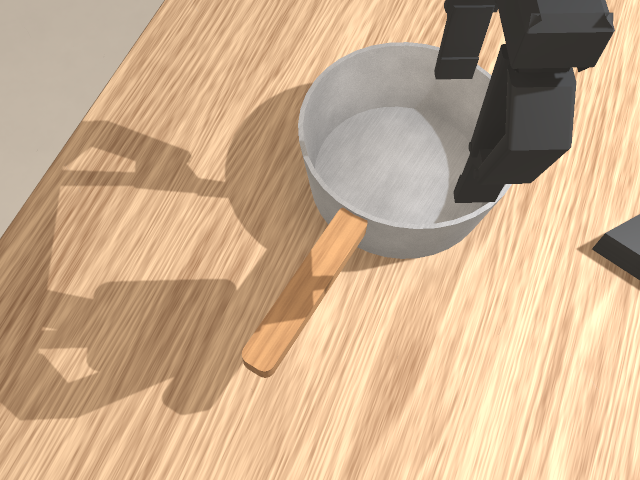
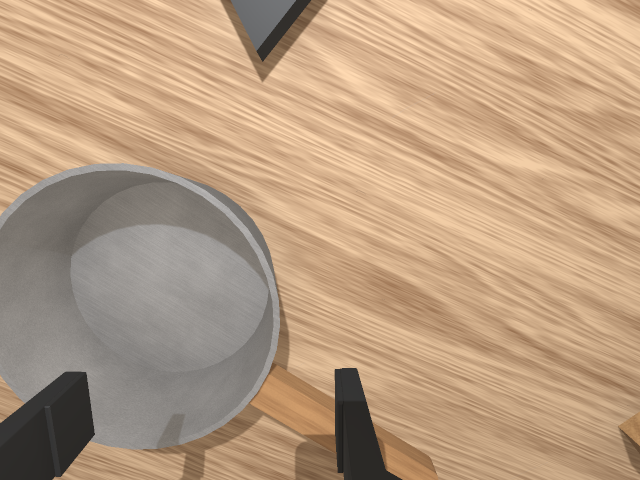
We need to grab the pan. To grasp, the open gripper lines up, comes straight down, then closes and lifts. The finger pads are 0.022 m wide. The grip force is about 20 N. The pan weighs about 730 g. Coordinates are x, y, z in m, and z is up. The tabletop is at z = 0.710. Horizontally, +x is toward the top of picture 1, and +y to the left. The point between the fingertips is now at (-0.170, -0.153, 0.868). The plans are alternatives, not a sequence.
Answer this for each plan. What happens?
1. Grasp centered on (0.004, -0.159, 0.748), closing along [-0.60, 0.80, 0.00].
A finger hits the pan on the way in.
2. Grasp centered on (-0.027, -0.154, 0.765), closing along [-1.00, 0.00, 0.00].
It swings in the fingers, since they grip too far from its center of mass.
